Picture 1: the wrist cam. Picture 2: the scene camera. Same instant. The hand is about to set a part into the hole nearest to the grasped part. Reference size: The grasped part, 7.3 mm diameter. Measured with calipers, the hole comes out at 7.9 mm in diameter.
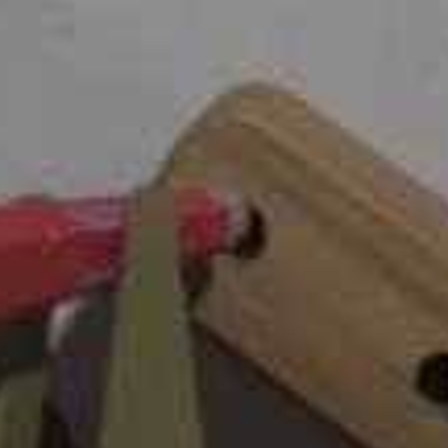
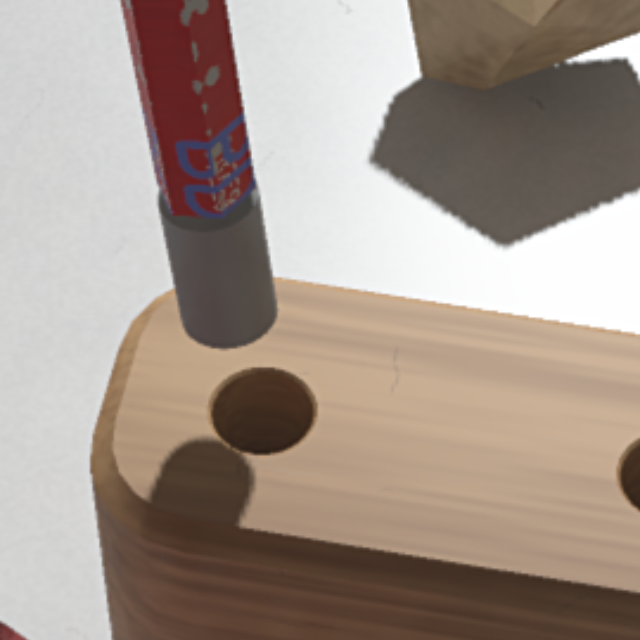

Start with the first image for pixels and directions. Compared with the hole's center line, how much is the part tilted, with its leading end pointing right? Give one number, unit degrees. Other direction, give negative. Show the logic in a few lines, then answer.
Leading end at [220, 219]
50 mm back along its center line: [151, 233]
If it were straight, that would be at [178, 297]
The difference has a component of 28.9 px left
At about 10.5 px/mm, that's 28.9 / 10.5 = 2.8 mm
Its rear end leans asin(2.8 / 50) = 3° that way, so its leading end points right
Final answer: 3
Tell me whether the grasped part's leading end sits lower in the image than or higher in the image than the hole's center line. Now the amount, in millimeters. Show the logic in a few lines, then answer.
Leading end at [220, 219], hole at [234, 234]
Gap along the axis ≈ 8.1 mm
Pushed straight in, it lands at [225, 210]
Its miss has a component of 24.4 px toward the top of the picture
Scale that way ≈ 8.42 px/mm
Offset = 24.4 / 8.42 = 2.9 mm
Final answer: 2.9 mm higher
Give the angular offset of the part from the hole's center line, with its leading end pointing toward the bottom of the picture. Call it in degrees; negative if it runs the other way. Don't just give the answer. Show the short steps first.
Leading end at [220, 219]
50 mm back along its center line: [151, 233]
If it were straight, that would be at [178, 297]
The difference has a component of 62.3 px toward the top of the picture
At about 11.39 px/mm, that's 62.3 / 11.39 = 5.5 mm
Its rear end leans asin(5.5 / 50) = 6° that way, so its leading end points toward the bottom of the picture
Final answer: 6
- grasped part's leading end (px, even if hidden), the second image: [231, 321]
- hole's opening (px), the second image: [262, 411]
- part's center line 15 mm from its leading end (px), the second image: [204, 177]
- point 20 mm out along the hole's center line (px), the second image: [255, 242]
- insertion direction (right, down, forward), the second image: [0.00, 0.54, 0.84]
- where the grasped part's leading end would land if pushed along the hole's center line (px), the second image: [234, 387]
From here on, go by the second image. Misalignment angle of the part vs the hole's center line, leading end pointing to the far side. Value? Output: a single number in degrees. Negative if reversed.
-5
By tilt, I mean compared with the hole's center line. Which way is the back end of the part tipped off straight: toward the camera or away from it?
The back end is tipped away from the camera.
